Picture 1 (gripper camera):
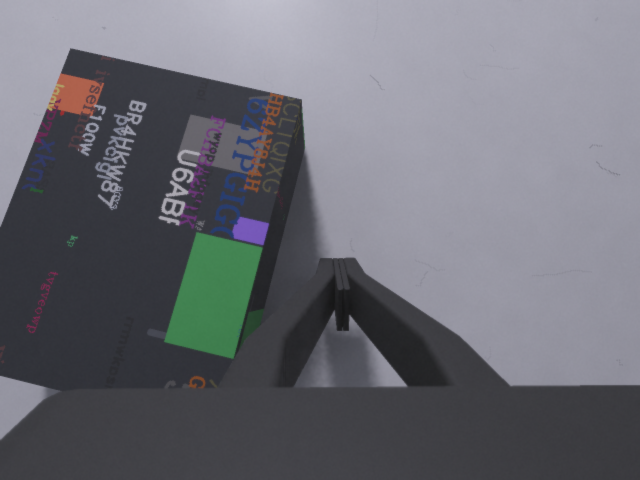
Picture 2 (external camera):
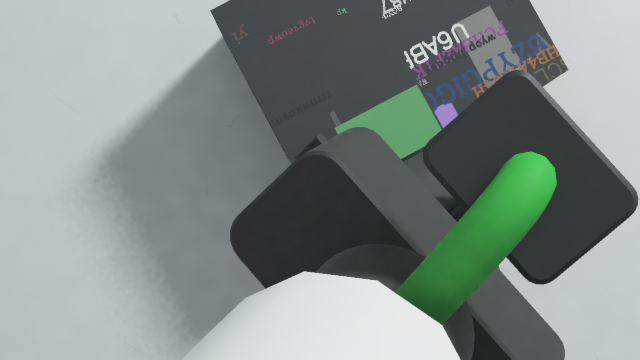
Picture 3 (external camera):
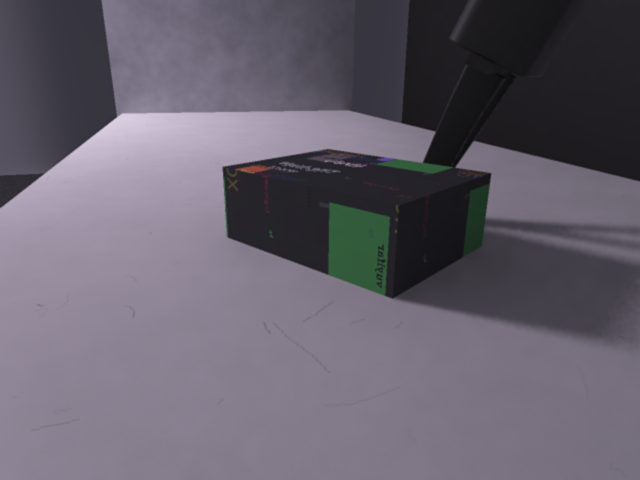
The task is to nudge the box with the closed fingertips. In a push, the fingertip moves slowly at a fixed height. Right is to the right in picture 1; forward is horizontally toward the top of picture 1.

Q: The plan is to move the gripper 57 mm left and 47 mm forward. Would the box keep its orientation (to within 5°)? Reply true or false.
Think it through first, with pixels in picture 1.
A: The push goes from [337, 275] to [220, 179].
In picture 1, it goes mostly left.
The center of mass is at [162, 233]. Projected to the push's height, it's at [172, 236].
The push's line passes above the center of mass.
Pushing left, above the center of mass, turns it counterclockwise.
Answer: false
